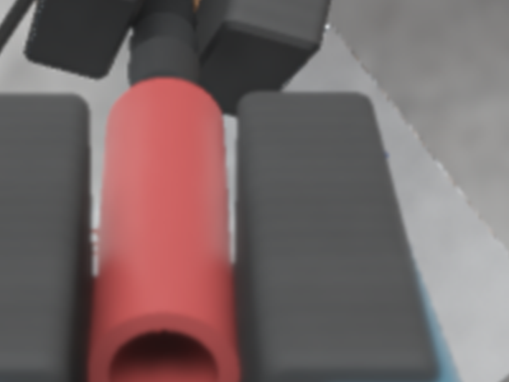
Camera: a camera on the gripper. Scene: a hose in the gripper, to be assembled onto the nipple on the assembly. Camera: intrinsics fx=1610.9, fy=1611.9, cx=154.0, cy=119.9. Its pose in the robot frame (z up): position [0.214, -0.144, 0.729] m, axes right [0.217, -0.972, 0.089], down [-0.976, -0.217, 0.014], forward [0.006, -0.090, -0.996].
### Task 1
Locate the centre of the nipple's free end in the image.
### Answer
(163, 98)

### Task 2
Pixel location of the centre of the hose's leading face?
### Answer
(165, 129)

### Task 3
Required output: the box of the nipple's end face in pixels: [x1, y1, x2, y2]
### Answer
[133, 70, 193, 126]

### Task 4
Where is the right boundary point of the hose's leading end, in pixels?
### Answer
(224, 129)

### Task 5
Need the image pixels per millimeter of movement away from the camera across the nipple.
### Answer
13.5

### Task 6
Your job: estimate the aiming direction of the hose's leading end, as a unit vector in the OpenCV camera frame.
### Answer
[0.01, -0.49, 0.87]

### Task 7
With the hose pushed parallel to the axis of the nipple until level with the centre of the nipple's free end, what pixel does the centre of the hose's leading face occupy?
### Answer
(164, 99)

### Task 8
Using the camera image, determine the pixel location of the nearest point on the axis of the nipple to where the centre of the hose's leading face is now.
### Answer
(163, 128)

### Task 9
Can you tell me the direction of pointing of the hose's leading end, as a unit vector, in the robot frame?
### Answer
[0.48, 0.02, -0.88]

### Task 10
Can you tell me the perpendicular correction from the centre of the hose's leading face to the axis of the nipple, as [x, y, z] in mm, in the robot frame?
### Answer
[0.0, 0.1, 0.0]

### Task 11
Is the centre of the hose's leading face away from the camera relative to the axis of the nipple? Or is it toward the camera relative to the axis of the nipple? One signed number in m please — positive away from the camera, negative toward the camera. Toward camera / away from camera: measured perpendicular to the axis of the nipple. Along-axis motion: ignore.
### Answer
0.0001

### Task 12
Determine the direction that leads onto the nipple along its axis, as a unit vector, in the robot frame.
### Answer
[0.34, -0.02, -0.94]

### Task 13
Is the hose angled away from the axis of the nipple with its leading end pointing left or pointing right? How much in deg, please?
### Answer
Right, 0.3°

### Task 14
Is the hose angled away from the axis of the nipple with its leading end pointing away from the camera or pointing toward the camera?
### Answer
Toward

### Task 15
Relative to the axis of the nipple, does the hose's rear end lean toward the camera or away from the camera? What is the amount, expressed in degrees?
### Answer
Away, 9.1°
